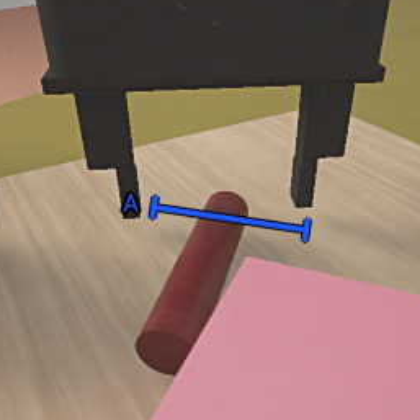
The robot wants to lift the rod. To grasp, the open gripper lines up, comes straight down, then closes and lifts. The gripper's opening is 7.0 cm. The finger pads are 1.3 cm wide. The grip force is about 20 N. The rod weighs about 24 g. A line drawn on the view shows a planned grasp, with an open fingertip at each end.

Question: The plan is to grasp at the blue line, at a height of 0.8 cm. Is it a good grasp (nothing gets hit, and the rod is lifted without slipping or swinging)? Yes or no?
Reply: Yes
